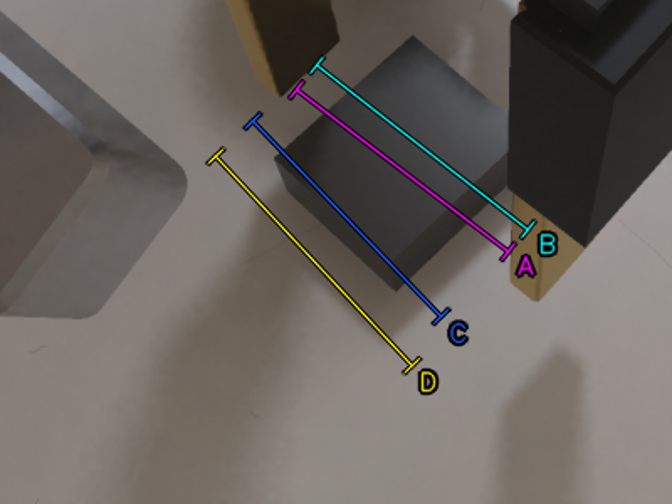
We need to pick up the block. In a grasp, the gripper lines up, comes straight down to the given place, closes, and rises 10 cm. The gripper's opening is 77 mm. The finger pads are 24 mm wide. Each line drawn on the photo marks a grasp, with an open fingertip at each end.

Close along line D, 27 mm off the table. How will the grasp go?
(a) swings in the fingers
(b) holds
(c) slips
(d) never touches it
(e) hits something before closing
d
